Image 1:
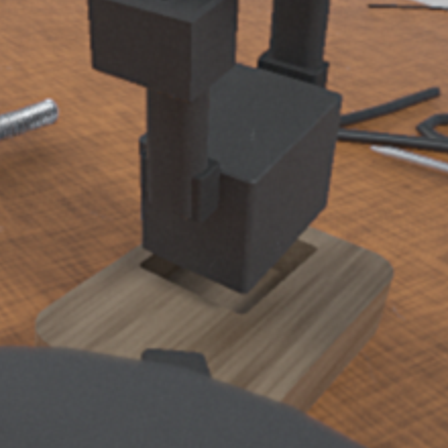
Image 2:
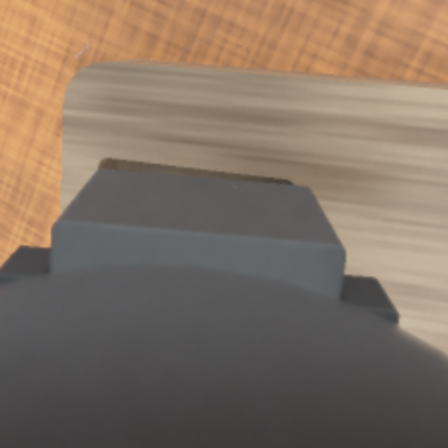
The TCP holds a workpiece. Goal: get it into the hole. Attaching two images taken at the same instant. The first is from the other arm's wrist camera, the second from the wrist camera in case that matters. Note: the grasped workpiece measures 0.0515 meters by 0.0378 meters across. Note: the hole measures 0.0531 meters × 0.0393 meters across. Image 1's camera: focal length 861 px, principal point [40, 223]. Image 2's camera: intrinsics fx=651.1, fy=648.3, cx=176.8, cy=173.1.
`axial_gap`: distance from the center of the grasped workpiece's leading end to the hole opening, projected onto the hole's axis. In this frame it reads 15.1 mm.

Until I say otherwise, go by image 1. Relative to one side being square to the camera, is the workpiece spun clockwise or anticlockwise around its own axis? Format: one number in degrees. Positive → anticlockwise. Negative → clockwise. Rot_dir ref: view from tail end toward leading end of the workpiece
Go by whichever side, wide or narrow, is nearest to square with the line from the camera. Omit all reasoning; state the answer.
-29
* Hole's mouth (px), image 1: [230, 256]
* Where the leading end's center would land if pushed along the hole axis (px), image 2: [210, 233]
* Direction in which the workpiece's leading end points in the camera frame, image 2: [0.06, -0.23, 0.97]
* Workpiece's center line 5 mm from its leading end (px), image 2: [196, 259]
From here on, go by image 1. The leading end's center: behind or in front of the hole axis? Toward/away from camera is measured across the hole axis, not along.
In front
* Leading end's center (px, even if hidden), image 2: [196, 252]
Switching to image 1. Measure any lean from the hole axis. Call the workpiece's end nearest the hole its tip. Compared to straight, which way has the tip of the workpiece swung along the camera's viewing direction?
Away from the camera
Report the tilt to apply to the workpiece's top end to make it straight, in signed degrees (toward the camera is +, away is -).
-11°
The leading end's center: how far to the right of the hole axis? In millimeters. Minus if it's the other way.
-0.1
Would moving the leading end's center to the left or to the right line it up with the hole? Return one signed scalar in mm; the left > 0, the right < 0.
-0.1
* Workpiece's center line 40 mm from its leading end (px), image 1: [241, 121]
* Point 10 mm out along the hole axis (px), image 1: [235, 231]
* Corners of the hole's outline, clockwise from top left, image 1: [136, 265], [219, 207], [320, 247], [243, 316]
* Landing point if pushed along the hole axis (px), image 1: [228, 266]
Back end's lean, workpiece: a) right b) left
b
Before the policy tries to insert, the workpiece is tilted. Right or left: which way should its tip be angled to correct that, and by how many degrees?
Left, 5 degrees
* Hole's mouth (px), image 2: [188, 239]
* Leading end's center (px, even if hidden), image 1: [235, 226]
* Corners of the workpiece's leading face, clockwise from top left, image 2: [97, 170], [310, 188], [292, 330], [90, 311]
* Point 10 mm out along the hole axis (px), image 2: [179, 251]
